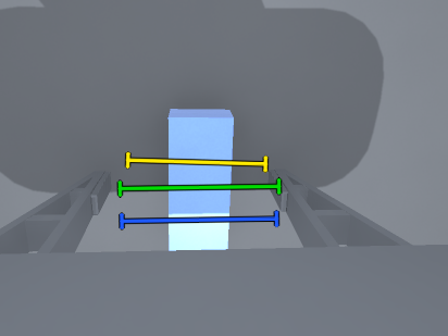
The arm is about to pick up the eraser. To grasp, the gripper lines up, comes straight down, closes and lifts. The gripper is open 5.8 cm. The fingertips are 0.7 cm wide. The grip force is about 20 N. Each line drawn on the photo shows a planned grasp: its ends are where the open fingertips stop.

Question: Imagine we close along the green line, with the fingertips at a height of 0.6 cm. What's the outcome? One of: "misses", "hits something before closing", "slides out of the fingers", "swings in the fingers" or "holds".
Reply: holds
